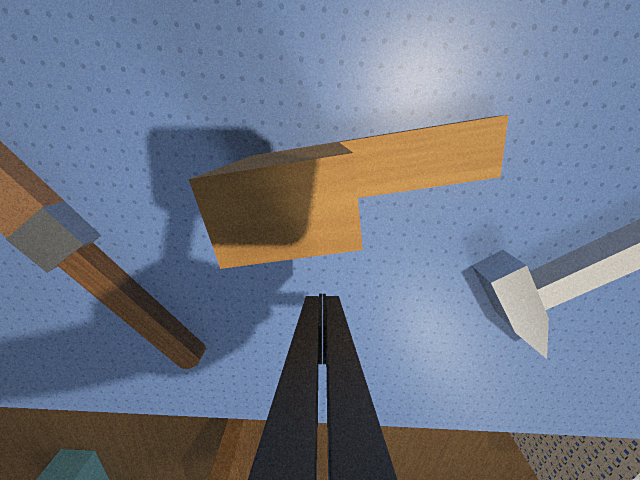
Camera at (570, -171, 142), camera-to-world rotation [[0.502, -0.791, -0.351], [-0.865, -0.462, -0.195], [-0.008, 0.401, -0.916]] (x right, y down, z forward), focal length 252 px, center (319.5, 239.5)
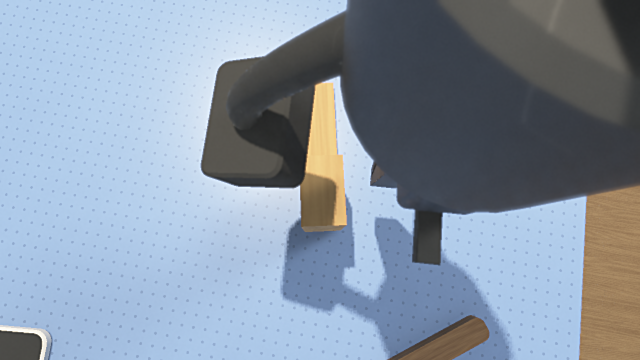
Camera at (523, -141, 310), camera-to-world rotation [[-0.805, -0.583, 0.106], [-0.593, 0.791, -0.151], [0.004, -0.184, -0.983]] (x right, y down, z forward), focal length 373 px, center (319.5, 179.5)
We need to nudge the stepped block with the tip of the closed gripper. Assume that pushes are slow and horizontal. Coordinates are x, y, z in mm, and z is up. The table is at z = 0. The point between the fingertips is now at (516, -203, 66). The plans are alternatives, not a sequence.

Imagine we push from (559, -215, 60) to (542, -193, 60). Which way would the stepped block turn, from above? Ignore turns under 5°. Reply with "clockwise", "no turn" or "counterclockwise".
clockwise

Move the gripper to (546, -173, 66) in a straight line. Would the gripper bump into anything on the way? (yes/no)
yes
